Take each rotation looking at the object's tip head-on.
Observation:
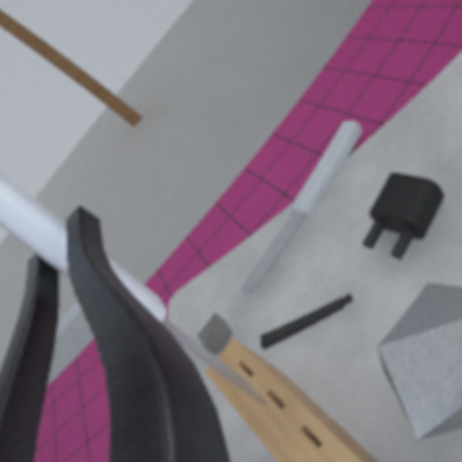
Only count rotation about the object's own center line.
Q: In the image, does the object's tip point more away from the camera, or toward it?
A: away
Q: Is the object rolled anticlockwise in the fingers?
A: no
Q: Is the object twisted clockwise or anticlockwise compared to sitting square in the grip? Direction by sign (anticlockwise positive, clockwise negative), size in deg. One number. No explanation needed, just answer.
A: -15.2
